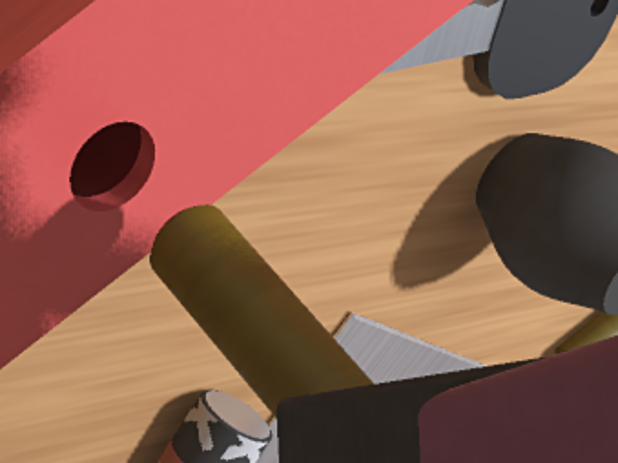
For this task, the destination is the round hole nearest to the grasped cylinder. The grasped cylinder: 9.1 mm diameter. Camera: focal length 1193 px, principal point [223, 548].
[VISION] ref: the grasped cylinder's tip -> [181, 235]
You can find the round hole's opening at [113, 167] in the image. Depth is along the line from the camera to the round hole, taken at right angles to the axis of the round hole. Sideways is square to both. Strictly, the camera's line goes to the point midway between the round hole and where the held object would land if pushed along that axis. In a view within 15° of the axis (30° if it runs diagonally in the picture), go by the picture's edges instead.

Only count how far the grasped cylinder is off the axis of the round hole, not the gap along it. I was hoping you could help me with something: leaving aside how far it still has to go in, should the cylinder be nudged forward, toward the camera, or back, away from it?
forward
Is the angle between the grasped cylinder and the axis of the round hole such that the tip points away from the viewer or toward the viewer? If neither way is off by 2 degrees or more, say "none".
toward
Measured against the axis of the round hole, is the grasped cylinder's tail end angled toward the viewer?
no
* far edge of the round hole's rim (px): [137, 193]
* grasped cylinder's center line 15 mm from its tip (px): [267, 334]
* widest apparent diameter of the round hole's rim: 100 px
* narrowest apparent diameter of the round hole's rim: 73 px
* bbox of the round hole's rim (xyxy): [69, 121, 155, 211]
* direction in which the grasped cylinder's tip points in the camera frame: [-0.57, -0.74, 0.36]
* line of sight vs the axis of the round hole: 45 degrees
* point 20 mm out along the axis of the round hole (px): [221, 279]
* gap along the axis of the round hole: 9 mm
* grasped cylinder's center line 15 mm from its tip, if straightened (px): [265, 321]
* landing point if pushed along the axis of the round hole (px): [138, 189]
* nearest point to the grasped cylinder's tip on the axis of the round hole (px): [157, 213]
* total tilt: 8 degrees
